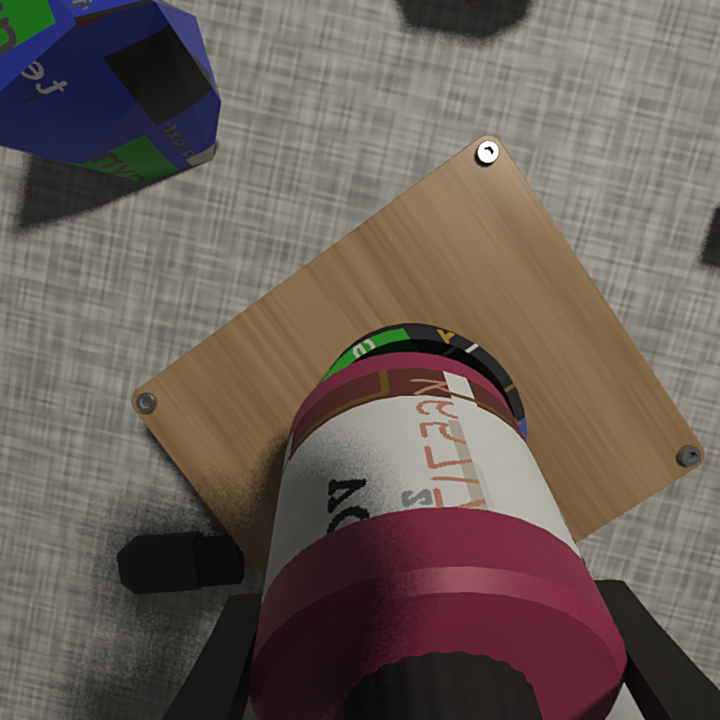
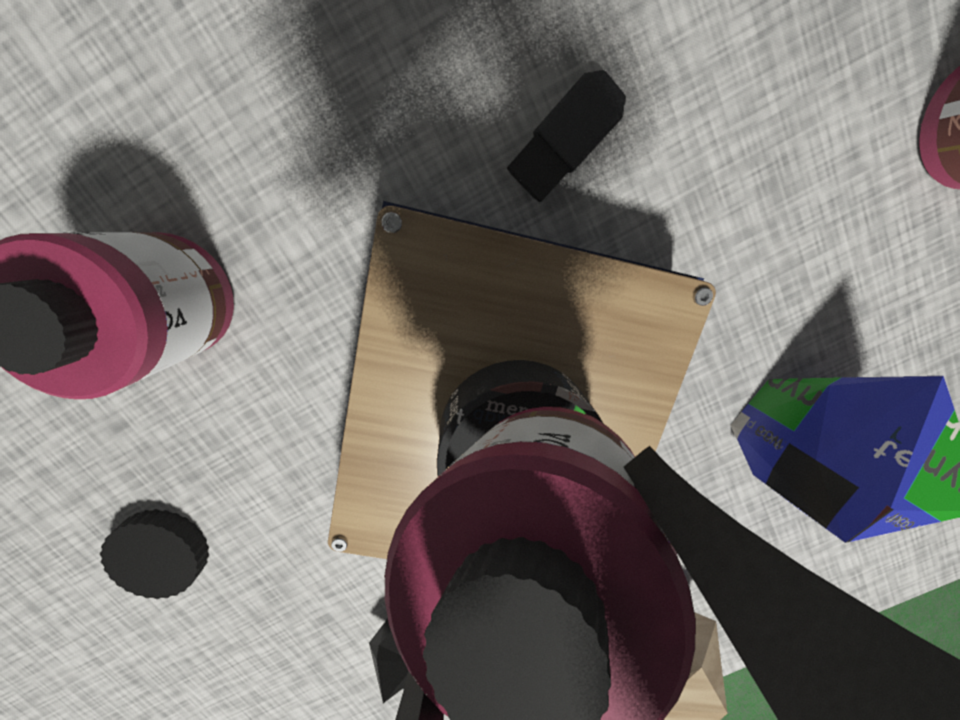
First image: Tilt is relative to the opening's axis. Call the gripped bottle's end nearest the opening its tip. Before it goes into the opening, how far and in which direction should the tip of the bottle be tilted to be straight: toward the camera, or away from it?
22° away from the camera
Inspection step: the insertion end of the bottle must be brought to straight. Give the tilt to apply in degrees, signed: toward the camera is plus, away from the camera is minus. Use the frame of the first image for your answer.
-22°
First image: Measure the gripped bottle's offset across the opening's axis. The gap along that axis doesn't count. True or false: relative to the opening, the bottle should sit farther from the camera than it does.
True
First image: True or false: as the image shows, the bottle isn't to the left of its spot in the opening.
False
